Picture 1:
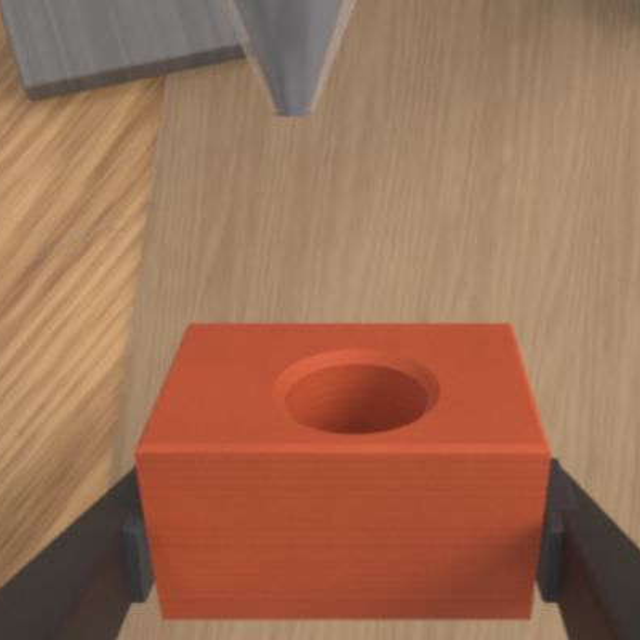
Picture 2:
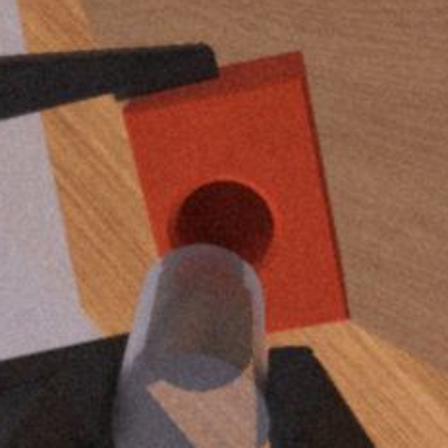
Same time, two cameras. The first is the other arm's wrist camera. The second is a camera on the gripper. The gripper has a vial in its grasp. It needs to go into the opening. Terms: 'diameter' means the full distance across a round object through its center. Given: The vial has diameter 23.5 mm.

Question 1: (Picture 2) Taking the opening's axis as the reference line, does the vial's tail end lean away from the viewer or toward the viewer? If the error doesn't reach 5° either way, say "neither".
neither
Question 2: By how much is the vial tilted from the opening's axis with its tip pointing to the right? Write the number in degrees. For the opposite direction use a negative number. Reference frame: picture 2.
-2
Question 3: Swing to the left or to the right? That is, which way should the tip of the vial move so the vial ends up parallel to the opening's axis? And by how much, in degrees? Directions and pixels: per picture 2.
right, 2°
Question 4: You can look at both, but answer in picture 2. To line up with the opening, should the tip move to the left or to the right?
right
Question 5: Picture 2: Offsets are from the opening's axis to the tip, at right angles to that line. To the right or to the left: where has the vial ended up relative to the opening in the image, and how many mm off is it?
To the left, 2.8 mm
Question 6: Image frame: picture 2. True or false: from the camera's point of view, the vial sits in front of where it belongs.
True
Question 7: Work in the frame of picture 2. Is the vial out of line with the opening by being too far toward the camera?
Yes
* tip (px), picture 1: (293, 113)
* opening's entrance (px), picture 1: (356, 388)
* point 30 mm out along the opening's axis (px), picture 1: (354, 222)
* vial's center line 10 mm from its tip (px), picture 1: (290, 40)
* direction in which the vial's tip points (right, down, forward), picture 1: [-0.01, 0.88, 0.47]
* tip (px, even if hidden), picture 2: (206, 263)
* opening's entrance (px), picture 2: (224, 230)
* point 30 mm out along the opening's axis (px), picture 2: (217, 273)
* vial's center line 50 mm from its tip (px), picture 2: (195, 371)
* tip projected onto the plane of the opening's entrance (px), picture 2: (219, 196)
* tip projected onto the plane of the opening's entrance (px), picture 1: (305, 386)
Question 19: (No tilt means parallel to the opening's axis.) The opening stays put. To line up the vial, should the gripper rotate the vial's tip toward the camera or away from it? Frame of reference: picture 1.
Rotate the tip 2° away from the camera.
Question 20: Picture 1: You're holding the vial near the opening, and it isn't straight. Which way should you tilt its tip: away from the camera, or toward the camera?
away
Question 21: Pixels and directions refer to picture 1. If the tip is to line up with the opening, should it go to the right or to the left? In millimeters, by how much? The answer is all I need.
right, 8.8 mm
